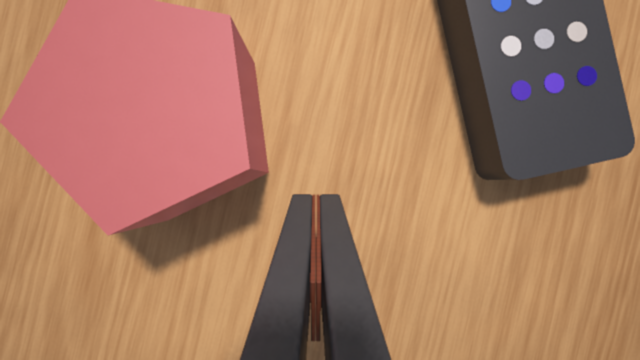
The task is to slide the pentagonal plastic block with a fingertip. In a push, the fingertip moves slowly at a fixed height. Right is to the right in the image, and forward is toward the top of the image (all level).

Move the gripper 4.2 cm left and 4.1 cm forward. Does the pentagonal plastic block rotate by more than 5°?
Yes.

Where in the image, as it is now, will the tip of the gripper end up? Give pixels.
(189, 97)
